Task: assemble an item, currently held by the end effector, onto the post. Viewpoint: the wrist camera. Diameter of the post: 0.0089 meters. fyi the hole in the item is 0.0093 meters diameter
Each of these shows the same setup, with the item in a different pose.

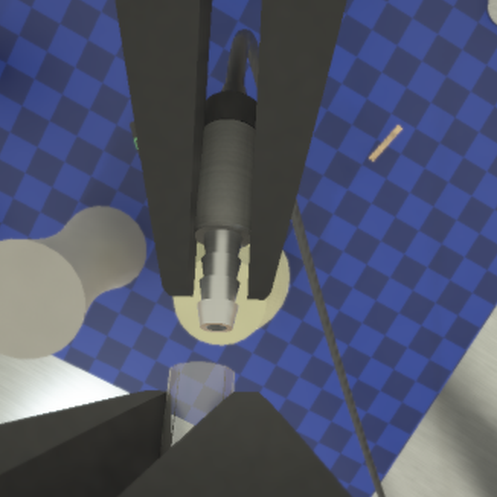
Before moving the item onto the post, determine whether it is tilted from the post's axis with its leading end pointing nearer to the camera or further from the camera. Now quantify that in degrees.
further, 4.7°
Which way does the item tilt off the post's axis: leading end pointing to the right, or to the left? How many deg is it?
right, 0.6°
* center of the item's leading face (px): [202, 371]

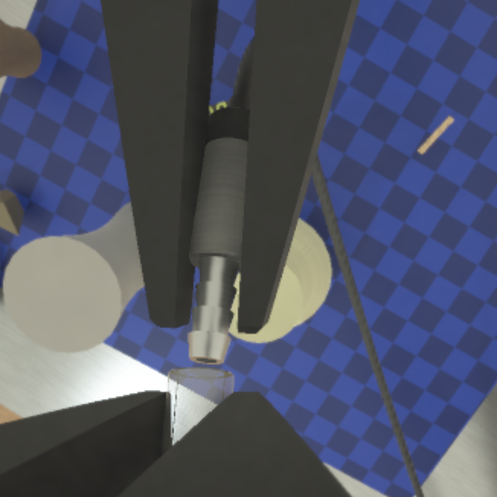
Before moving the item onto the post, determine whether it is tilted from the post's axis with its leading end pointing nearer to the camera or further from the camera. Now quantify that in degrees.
further, 0.7°
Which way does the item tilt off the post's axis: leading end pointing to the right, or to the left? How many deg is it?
left, 3.3°
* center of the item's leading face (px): [201, 373]

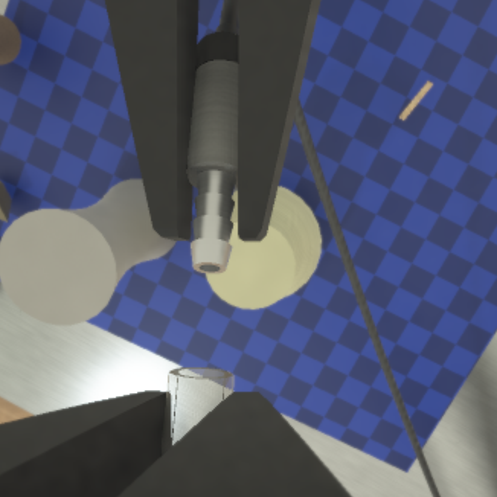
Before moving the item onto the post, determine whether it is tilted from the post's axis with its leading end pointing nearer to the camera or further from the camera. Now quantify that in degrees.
0.0°
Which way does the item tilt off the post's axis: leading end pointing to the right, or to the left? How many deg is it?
0.0°
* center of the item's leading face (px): [201, 373]
